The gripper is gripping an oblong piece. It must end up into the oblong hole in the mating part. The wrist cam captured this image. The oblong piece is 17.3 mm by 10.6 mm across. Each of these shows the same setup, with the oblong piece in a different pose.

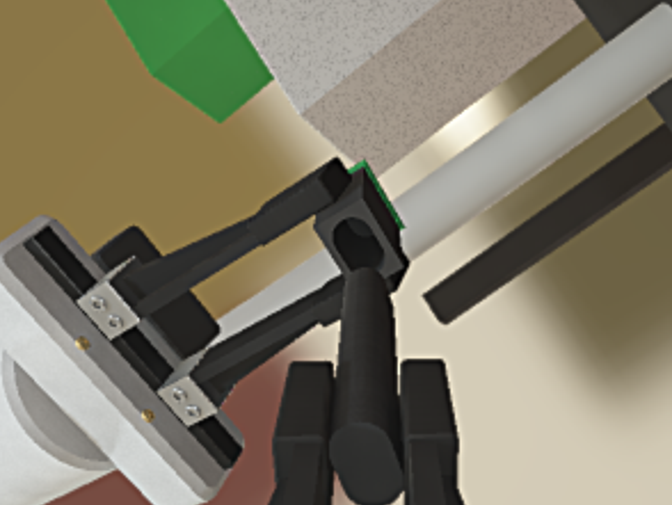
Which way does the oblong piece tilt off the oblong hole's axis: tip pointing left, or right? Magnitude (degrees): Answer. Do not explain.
0°

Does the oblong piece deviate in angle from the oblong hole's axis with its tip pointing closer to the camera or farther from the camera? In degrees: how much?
farther, 1°

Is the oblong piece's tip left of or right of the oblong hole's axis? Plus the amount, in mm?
right, 3.1 mm

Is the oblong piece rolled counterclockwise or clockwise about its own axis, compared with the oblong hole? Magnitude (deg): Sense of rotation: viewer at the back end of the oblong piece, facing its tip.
clockwise, 12°

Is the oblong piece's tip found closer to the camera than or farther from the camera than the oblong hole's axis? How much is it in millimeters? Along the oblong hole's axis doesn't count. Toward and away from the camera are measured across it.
farther, 5.8 mm

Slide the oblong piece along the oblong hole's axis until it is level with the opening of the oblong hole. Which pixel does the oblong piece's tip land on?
[369, 267]

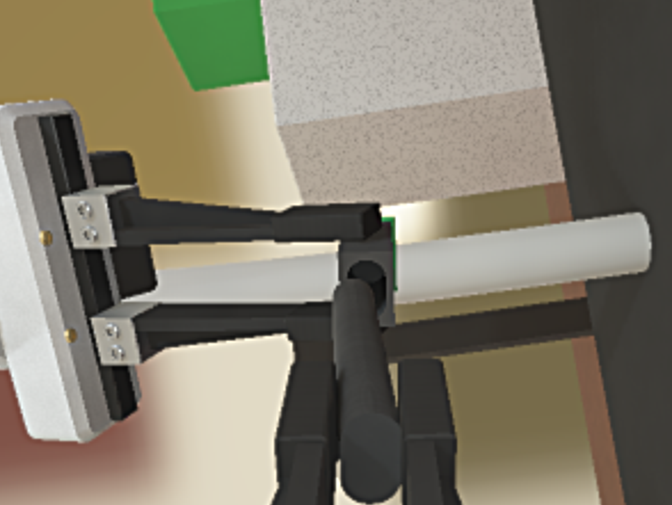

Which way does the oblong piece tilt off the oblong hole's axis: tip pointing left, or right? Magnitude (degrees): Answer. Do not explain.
left, 4°

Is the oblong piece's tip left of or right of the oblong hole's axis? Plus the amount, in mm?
left, 3.4 mm

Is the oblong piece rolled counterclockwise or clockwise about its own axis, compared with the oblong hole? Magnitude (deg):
clockwise, 3°

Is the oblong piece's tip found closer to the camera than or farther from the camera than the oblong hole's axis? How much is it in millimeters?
closer, 2.9 mm

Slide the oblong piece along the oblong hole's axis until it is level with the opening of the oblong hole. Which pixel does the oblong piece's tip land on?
[355, 280]

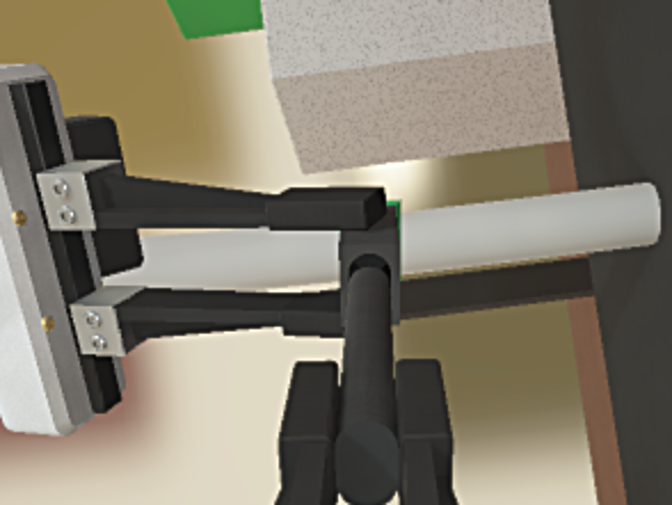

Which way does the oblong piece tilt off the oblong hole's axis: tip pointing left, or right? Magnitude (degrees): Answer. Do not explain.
0°

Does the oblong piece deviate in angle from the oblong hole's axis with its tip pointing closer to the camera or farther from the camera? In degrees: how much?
0°

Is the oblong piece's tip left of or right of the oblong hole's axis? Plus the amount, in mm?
0.0 mm

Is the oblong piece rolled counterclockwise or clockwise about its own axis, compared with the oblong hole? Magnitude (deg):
0°

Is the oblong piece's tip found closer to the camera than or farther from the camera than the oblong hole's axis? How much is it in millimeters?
0.0 mm

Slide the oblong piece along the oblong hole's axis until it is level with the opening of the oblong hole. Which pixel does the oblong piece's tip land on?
[369, 286]

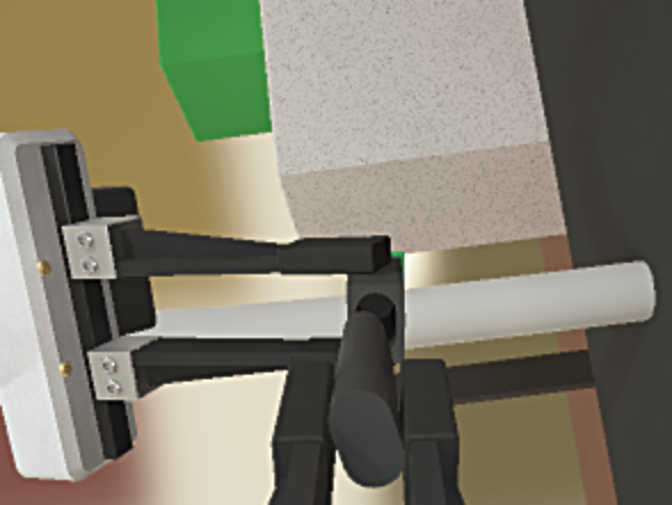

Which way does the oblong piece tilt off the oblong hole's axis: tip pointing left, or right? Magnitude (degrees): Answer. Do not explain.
0°

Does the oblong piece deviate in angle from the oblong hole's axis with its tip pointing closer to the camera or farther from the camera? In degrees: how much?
farther, 5°

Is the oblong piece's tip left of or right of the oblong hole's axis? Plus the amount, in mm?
left, 2.1 mm

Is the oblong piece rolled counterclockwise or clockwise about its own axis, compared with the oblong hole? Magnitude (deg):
counterclockwise, 18°

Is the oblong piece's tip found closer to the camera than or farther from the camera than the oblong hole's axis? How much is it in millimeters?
farther, 0.5 mm

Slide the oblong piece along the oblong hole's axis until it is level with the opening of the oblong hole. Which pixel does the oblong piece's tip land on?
[368, 326]

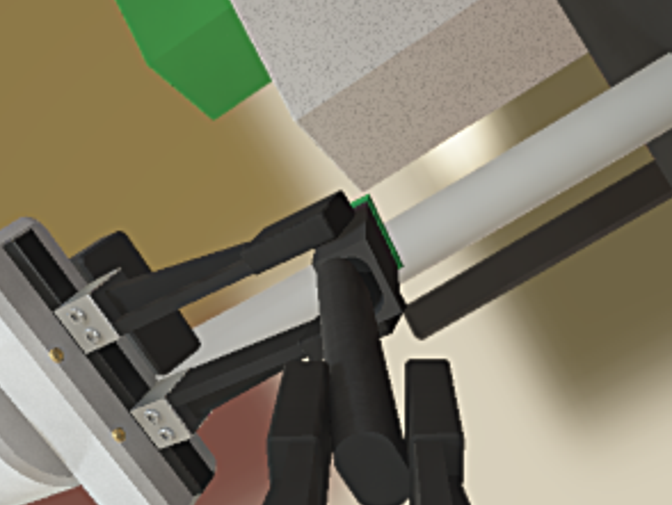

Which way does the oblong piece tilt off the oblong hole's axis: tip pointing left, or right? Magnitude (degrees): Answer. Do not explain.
left, 6°

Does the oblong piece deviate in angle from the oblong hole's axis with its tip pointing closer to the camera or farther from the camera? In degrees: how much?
closer, 3°

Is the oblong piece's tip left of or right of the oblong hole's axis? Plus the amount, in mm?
left, 3.5 mm

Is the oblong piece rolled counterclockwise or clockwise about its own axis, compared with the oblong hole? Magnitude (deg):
counterclockwise, 2°

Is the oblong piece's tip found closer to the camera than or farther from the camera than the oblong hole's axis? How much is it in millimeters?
closer, 3.9 mm

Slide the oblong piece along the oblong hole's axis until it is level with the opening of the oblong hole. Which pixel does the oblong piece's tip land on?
[345, 273]
